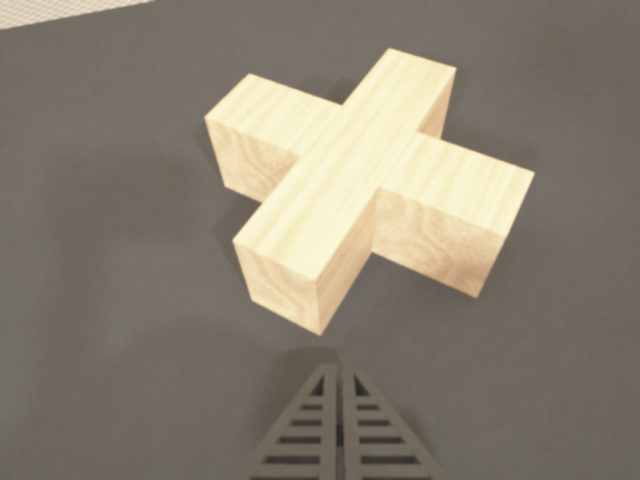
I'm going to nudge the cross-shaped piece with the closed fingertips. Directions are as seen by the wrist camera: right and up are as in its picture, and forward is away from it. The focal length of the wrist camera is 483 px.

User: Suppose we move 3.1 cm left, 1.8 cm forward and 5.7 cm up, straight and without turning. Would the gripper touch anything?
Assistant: Yes

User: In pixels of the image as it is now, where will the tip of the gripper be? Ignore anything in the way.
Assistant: [226, 148]
